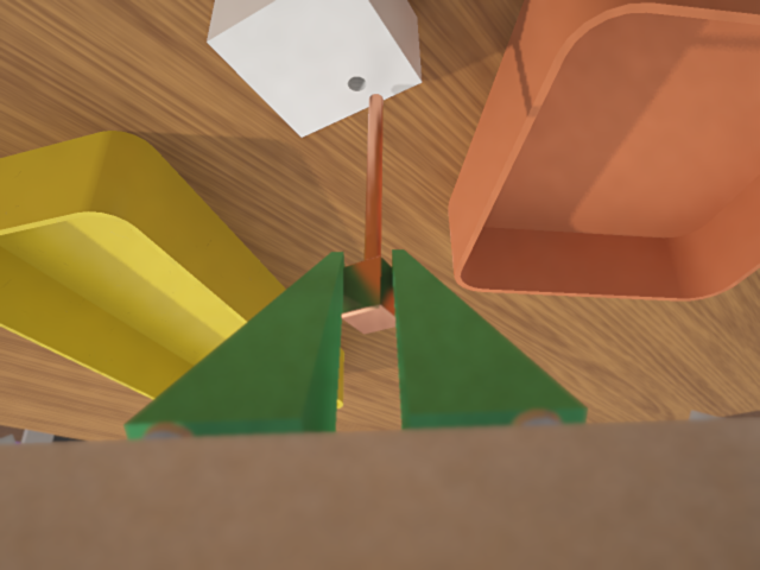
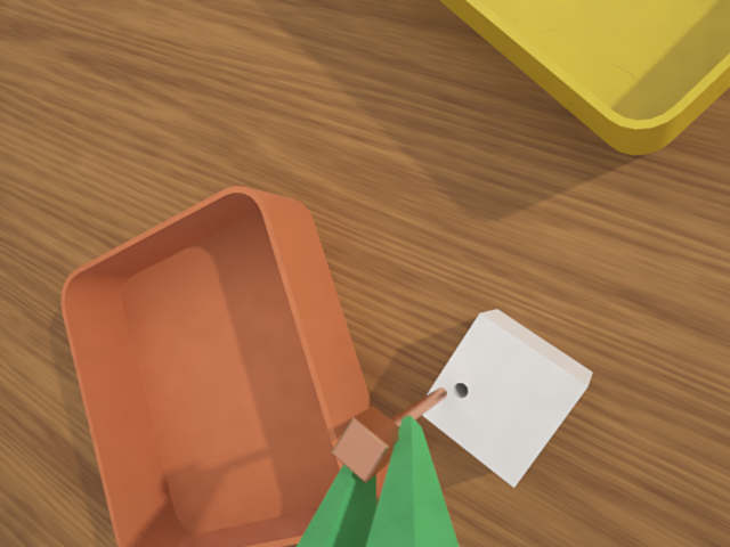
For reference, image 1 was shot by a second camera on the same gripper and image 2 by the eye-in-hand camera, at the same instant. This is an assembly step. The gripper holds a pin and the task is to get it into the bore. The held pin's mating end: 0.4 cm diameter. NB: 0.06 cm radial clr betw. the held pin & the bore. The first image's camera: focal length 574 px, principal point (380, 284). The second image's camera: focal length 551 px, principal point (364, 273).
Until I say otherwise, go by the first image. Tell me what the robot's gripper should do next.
Shift the pin 5.2 mm left and 1.8 mm towards the camera. Then guide it straight in.
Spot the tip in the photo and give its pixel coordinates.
(376, 99)
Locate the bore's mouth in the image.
(357, 84)
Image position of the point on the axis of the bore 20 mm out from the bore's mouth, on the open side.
(356, 137)
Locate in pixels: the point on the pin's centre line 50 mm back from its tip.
(372, 250)
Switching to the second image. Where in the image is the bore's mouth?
(460, 390)
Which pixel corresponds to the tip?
(441, 393)
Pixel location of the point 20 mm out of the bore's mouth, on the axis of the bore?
(443, 402)
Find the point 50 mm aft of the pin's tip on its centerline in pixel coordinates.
(388, 430)
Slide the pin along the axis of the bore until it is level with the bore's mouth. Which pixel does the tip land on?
(445, 391)
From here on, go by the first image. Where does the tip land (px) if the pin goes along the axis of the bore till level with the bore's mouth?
(375, 89)
